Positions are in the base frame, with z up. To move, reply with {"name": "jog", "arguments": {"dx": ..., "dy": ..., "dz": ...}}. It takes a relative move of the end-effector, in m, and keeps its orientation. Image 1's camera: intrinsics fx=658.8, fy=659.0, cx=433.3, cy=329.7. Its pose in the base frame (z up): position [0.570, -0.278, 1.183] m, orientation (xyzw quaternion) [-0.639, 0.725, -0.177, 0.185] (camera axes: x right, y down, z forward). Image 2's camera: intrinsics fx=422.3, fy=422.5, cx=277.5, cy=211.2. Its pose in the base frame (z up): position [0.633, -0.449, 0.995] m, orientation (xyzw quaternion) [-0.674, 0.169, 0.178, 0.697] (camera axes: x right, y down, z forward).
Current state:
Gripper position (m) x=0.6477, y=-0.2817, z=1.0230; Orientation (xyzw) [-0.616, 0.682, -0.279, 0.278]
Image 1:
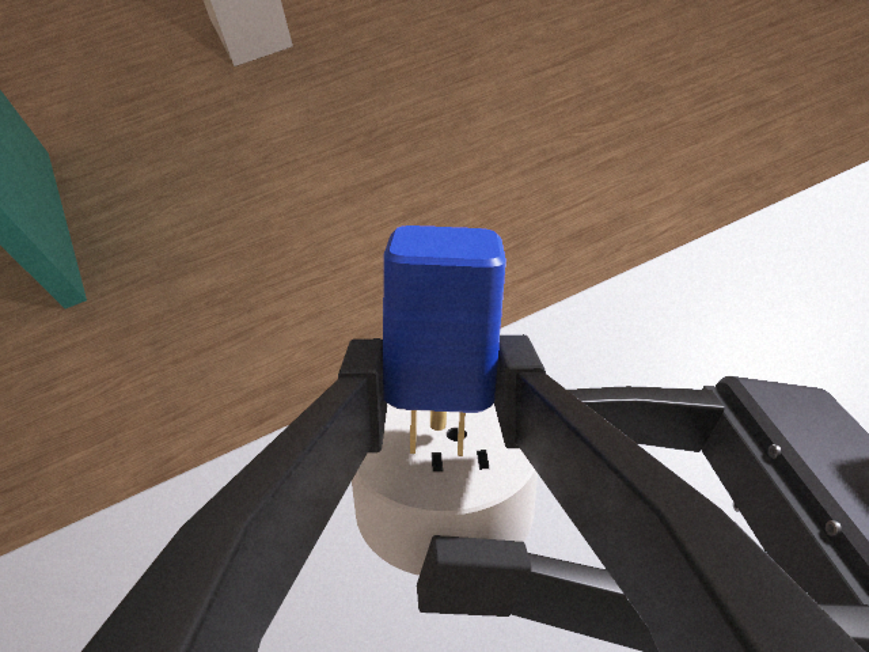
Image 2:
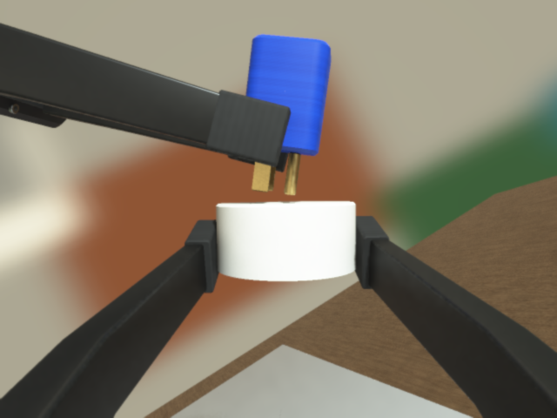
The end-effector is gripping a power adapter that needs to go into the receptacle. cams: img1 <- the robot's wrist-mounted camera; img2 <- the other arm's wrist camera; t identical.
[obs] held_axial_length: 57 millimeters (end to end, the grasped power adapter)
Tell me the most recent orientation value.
[-0.616, 0.682, -0.279, 0.278]
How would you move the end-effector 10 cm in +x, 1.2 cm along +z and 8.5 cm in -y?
{"name": "jog", "arguments": {"dx": 0.1000, "dy": -0.0850, "dz": 0.0120}}
